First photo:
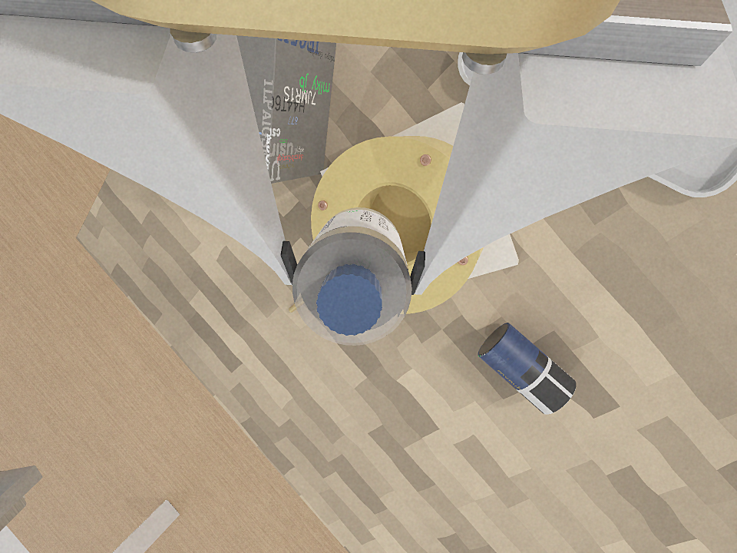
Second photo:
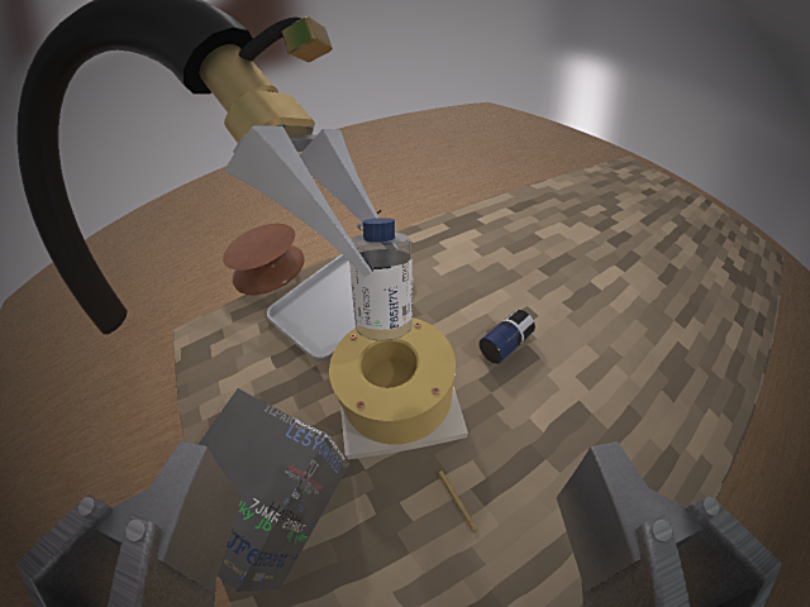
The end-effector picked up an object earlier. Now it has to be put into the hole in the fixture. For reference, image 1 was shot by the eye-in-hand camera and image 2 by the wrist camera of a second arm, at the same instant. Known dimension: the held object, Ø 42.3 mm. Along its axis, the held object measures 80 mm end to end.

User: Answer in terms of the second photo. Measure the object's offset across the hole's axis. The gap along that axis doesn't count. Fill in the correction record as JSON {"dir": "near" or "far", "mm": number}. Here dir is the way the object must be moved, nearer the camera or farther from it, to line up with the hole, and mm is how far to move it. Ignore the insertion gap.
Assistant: {"dir": "far", "mm": 1.3}
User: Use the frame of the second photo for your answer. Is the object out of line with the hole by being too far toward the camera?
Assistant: Yes
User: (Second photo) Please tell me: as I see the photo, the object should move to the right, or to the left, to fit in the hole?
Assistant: To the left
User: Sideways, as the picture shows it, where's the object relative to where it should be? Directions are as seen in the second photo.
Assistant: Too far right
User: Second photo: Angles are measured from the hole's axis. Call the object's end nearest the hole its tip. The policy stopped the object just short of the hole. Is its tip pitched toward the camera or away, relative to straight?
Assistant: Its tip is pitched toward the camera.
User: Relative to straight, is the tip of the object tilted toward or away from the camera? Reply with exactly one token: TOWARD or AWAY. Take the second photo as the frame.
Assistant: TOWARD
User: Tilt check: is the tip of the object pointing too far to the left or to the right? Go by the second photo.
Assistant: left
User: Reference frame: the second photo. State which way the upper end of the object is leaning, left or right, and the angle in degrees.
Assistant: Right, 6 degrees
